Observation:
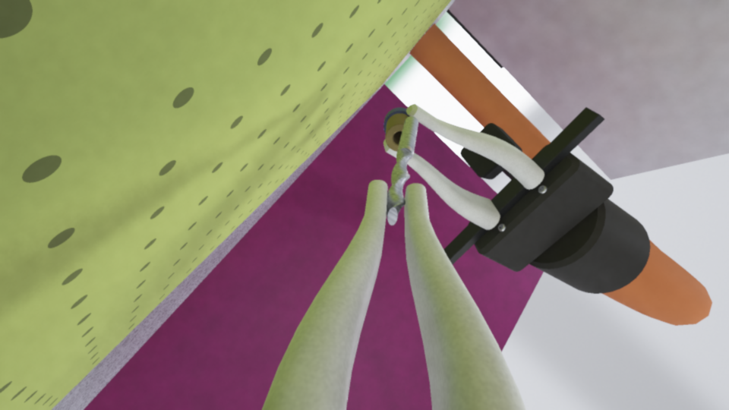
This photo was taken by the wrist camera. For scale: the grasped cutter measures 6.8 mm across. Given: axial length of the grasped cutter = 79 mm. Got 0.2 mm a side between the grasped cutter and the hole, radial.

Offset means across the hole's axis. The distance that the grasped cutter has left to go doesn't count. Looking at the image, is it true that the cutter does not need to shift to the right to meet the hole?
Yes

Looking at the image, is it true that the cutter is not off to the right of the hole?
No

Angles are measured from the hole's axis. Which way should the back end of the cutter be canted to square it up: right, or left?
It should be canted right.

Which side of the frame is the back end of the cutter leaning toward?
Left

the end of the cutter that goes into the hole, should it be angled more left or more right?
left

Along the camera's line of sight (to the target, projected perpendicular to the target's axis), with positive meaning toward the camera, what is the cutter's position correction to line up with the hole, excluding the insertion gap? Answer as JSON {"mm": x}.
{"mm": -8.4}

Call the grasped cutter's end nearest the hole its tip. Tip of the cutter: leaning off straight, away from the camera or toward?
Toward
